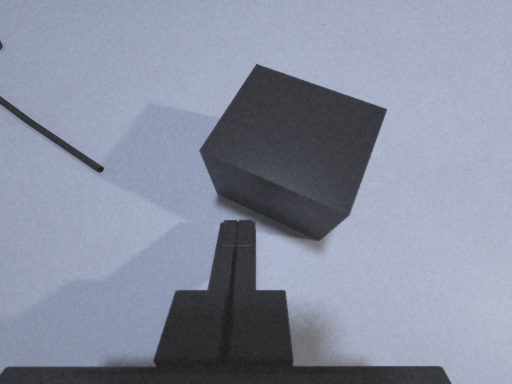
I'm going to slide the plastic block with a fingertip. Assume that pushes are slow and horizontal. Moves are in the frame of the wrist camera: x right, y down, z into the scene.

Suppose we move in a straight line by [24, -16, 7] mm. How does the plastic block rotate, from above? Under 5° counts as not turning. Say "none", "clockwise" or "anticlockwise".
anticlockwise

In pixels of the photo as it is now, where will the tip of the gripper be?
[283, 202]

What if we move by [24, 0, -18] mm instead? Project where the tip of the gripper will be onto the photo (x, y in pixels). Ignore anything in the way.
[288, 241]

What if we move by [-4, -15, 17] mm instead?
[233, 204]

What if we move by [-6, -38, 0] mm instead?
[227, 161]
